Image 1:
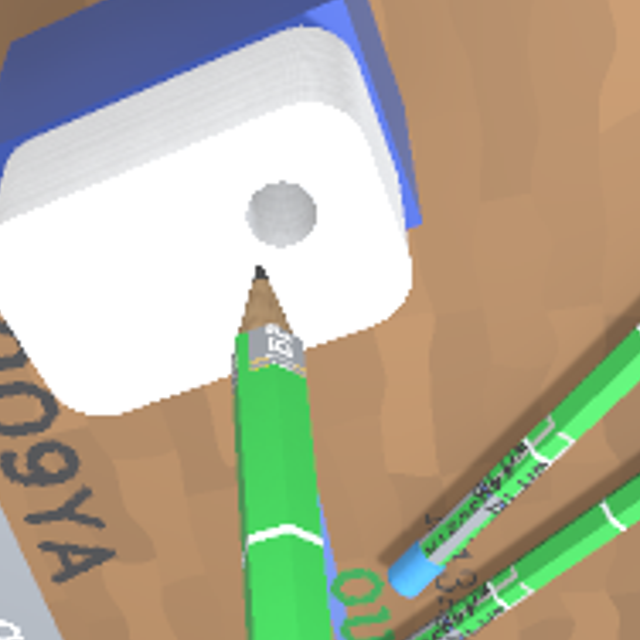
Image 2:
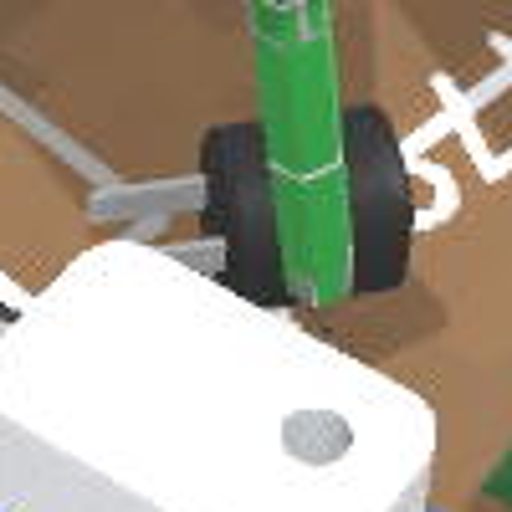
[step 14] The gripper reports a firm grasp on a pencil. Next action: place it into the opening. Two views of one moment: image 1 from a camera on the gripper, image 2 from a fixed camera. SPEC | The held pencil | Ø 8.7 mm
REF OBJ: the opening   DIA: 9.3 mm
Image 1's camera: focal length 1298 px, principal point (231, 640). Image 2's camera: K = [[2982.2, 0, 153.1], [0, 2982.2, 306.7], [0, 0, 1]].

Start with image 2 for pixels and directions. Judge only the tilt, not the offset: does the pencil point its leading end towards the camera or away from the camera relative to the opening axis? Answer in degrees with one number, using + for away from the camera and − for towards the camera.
10

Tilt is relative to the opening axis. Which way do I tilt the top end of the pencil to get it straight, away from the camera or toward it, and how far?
Away from the camera, 10 degrees

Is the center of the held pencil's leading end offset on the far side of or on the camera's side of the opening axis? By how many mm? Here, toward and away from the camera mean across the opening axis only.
Far side, 3.5 mm
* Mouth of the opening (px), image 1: (281, 215)
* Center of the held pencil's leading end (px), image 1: (259, 266)
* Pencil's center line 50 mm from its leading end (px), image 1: (287, 621)
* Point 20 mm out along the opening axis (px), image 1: (282, 301)
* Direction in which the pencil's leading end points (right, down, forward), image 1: [-0.04, -0.85, 0.53]
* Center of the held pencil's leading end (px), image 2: (327, 333)
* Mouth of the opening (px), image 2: (315, 435)
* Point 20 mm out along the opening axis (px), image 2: (327, 336)
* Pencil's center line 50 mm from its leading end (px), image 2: (300, 104)
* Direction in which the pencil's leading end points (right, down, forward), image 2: [0.11, 0.49, 0.86]
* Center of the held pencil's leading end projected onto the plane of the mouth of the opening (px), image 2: (317, 413)
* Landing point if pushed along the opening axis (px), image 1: (260, 199)

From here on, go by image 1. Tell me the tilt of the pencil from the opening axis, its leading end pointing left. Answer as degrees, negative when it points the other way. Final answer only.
3

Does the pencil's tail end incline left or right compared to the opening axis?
Right
